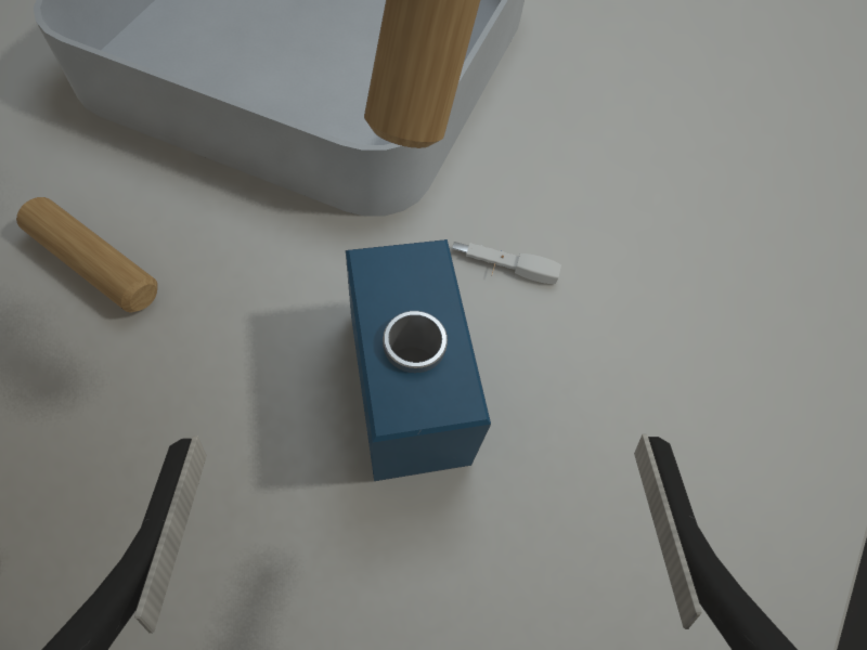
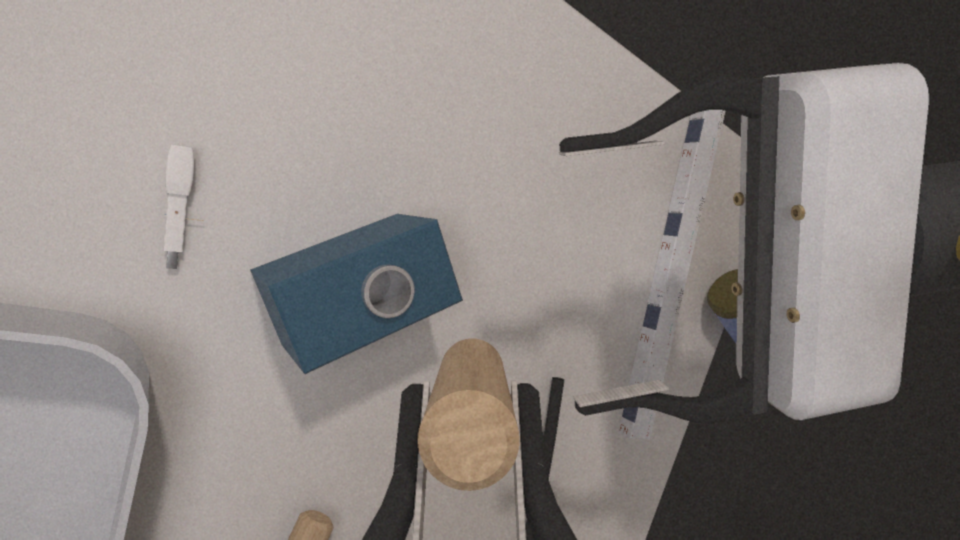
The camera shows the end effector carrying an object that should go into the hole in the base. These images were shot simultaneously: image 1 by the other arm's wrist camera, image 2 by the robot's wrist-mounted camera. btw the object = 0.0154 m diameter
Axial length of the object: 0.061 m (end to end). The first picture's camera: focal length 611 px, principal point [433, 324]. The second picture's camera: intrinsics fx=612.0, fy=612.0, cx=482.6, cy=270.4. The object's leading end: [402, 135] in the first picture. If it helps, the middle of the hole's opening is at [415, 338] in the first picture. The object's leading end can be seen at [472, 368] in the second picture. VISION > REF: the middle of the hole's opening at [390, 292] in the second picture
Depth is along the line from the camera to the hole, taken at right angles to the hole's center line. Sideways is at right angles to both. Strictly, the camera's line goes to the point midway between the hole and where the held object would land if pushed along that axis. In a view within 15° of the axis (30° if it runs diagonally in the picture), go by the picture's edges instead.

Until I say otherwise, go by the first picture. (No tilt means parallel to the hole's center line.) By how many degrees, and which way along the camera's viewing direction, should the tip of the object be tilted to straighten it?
26.9° away from the camera
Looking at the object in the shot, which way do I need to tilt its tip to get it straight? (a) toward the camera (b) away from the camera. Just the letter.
b
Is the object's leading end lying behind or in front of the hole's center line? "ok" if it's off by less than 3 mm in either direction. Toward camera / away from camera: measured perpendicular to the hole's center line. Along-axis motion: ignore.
Behind
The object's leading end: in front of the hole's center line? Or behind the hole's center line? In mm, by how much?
5.4 mm behind
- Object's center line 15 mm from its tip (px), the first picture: [420, 53]
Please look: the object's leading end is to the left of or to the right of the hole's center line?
Left
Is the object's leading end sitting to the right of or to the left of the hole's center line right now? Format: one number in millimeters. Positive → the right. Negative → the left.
-6.4
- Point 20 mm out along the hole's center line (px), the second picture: [411, 302]
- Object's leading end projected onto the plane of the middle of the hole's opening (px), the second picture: [377, 312]
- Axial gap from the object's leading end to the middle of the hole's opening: 72.4 mm
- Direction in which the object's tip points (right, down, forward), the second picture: [-0.01, -0.03, 1.00]
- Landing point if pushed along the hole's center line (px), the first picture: [394, 320]
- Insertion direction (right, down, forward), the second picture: [-0.47, -0.13, 0.87]
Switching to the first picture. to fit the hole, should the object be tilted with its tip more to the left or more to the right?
right
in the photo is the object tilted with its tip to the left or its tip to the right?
left
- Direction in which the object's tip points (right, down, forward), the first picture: [-0.25, 0.80, 0.55]
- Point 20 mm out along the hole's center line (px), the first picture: [419, 303]
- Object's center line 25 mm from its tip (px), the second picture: [471, 390]
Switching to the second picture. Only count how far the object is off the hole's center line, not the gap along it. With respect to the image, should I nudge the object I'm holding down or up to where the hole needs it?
up
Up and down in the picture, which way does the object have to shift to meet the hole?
Up
